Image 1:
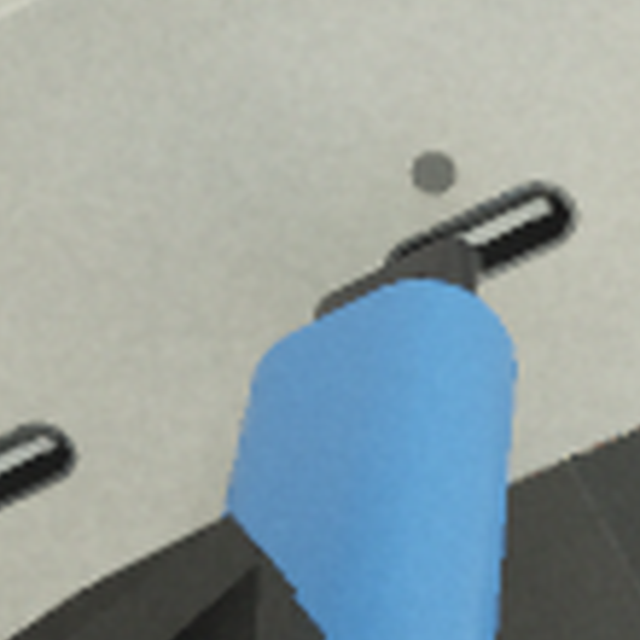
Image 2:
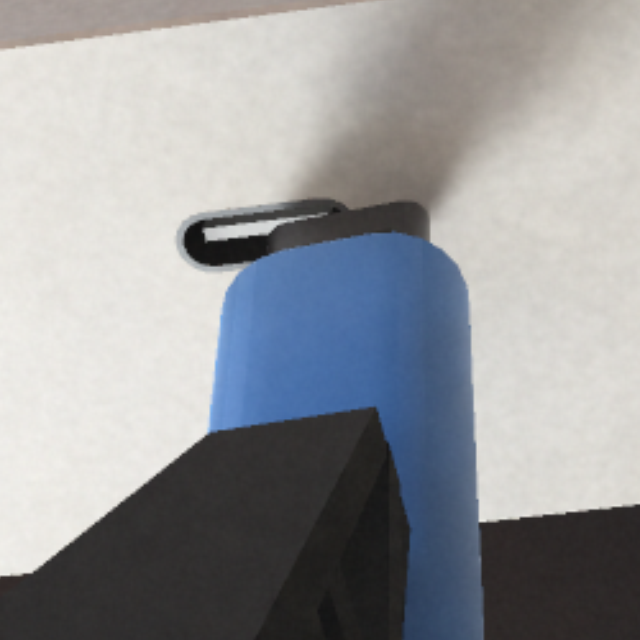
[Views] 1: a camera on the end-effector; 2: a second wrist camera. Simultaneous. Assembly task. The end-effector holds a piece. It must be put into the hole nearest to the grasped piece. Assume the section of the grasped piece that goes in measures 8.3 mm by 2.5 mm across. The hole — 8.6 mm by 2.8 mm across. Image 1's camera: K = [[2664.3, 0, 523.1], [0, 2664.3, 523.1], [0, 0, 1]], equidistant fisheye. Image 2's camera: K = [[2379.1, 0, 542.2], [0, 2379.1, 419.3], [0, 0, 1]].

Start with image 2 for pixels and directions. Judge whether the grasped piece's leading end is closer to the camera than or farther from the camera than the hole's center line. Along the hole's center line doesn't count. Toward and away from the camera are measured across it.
Closer

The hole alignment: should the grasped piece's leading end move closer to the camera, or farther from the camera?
Farther

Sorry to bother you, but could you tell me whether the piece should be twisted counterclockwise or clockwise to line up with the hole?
Clockwise

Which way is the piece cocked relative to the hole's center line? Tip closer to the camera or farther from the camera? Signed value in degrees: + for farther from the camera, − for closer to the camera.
+0.9

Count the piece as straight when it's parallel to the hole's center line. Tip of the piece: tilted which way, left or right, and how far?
2.7° to the left

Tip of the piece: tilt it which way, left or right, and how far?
2.7° to the right
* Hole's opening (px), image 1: (480, 243)
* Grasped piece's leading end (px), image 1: (397, 284)
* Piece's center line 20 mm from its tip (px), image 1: (354, 559)
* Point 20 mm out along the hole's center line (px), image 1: (473, 504)
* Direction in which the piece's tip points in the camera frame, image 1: [0.04, -0.60, 0.80]
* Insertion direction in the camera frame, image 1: [0.00, -0.58, 0.81]
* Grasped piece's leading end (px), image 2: (348, 230)
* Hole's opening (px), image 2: (267, 235)
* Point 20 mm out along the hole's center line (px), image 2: (224, 474)
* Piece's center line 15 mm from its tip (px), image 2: (343, 400)
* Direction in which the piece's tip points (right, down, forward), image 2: [-0.05, -0.58, 0.81]
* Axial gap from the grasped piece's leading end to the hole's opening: 0 mm
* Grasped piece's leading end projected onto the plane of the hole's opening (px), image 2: (349, 226)
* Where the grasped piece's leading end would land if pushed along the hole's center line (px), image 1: (397, 280)

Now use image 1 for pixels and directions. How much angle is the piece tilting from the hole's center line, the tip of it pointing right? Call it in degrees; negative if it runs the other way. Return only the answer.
+2.4

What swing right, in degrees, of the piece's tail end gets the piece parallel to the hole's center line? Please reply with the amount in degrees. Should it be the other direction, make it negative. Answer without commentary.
+2.4
